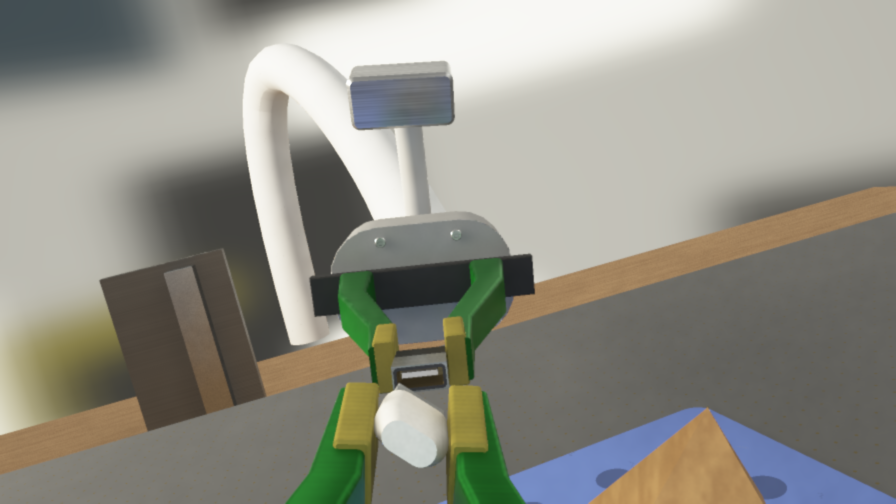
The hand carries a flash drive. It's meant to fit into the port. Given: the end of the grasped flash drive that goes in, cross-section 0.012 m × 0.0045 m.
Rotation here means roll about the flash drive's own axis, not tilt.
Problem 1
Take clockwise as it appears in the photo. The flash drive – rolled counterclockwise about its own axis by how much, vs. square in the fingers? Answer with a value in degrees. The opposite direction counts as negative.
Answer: -29.8

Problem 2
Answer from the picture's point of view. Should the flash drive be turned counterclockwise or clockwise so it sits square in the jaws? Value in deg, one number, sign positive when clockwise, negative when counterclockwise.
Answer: -29.8

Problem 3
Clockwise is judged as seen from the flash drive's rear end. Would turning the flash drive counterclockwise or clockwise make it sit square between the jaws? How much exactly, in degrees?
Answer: counterclockwise, 29.8°

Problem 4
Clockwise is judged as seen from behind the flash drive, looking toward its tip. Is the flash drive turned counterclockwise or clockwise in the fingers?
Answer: clockwise
